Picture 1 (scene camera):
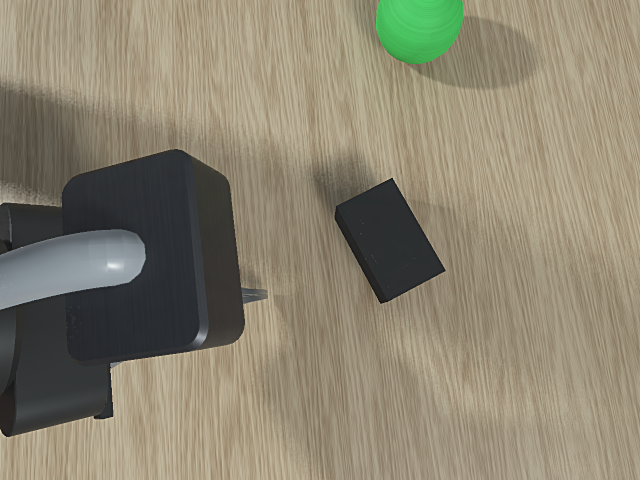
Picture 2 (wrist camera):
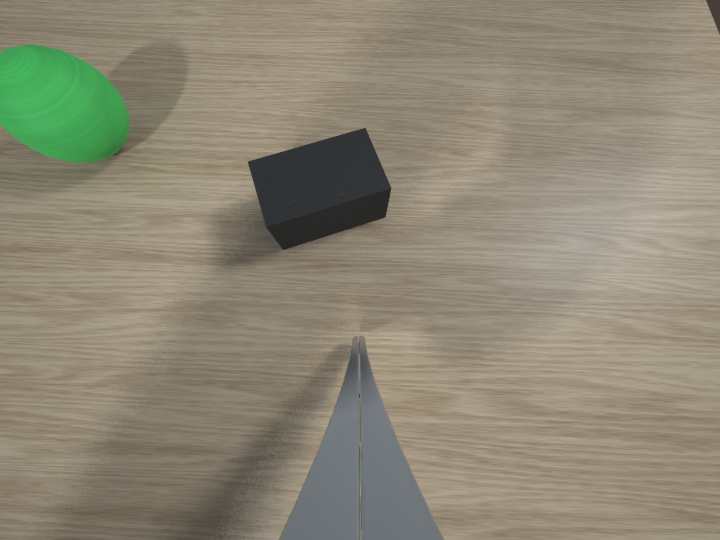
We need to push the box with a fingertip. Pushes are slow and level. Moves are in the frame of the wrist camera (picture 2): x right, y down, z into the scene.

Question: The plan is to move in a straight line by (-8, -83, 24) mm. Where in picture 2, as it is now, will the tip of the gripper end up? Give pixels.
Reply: (345, 196)

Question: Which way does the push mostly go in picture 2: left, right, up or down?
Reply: up

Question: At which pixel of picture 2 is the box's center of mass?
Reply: (322, 191)

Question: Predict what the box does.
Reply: It slides, and turns counterclockwise by about 25° (seen from above).
